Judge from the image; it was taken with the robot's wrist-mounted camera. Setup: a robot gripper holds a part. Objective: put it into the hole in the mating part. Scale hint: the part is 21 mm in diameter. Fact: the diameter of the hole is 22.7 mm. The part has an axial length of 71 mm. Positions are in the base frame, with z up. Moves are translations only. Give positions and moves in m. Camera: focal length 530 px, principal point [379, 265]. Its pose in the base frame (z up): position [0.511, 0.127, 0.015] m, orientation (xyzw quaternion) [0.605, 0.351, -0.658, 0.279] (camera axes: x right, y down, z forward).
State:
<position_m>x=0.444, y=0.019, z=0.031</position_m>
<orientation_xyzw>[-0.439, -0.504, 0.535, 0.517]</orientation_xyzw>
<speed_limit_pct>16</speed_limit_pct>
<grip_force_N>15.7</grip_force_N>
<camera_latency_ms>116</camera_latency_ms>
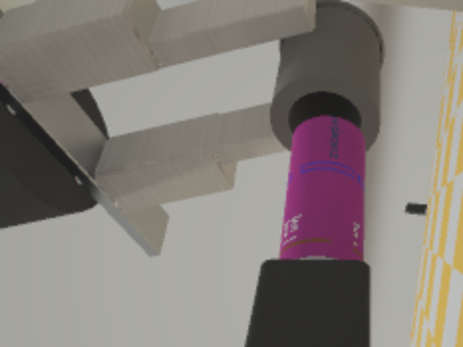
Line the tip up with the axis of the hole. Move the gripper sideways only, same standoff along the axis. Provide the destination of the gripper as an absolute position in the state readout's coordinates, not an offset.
x=0.444, y=0.016, z=0.033

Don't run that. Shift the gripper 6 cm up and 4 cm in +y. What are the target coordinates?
x=0.444, y=0.059, z=0.091

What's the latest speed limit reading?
16%
